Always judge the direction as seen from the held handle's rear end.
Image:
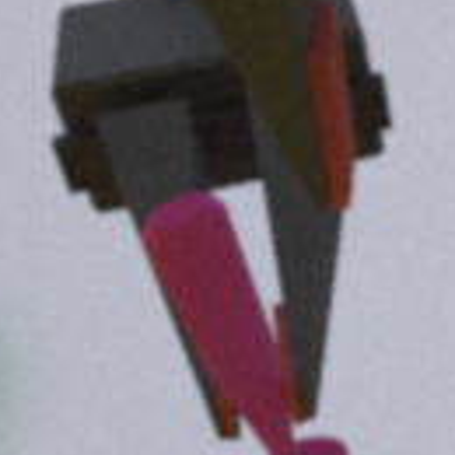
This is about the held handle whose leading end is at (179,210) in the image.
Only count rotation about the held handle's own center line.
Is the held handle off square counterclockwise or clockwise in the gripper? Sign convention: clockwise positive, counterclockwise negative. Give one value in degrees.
18
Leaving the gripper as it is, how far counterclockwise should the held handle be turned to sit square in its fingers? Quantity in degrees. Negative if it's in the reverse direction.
18
